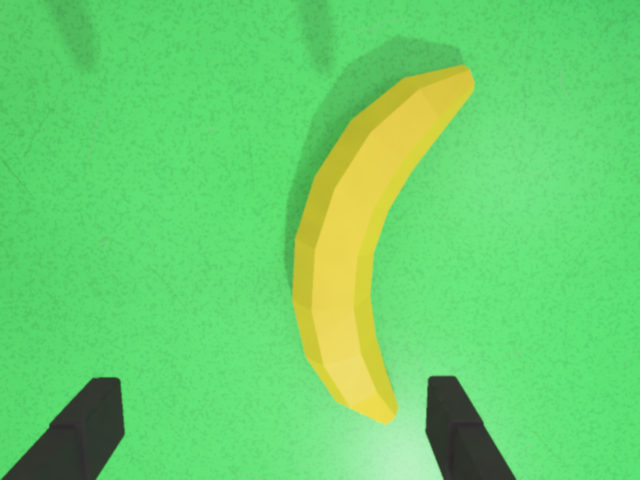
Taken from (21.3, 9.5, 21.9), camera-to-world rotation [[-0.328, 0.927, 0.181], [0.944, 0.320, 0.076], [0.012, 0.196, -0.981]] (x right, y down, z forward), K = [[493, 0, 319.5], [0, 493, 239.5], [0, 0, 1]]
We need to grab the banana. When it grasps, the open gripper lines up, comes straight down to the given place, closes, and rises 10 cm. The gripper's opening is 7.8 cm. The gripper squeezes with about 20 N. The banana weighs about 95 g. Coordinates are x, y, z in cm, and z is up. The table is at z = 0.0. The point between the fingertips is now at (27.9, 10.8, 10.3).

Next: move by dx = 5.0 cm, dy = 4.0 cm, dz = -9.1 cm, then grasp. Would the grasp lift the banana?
No.

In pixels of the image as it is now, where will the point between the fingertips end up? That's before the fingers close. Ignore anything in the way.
(338, 421)

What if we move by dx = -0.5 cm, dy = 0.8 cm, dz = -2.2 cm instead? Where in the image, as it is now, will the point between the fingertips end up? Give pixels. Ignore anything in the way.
(312, 362)

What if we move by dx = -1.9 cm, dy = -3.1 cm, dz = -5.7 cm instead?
(221, 250)
